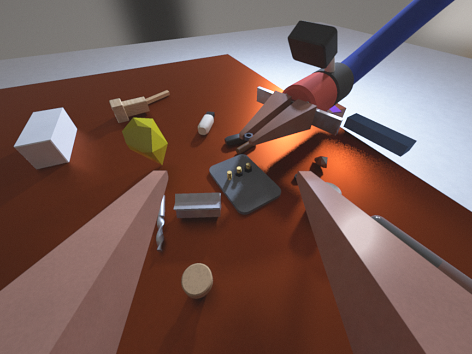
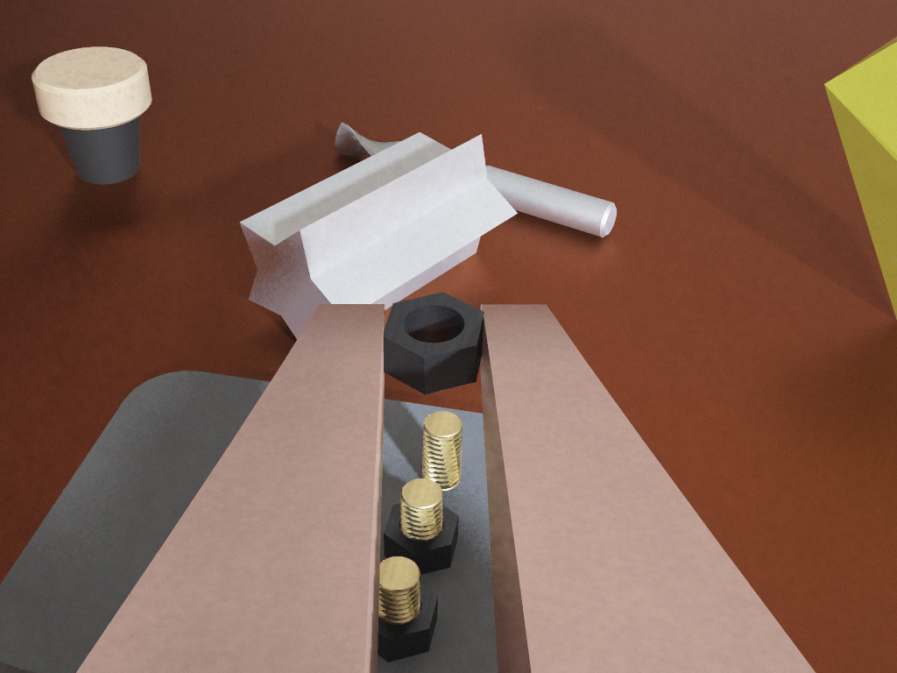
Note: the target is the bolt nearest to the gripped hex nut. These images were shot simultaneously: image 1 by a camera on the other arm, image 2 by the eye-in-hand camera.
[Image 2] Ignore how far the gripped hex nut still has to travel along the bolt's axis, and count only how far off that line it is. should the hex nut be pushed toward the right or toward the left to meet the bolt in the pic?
toward the left
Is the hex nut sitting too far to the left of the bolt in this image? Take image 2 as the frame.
No
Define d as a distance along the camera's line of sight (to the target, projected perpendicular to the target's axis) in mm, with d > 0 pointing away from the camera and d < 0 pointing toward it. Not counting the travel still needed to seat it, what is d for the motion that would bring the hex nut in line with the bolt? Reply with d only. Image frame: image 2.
3
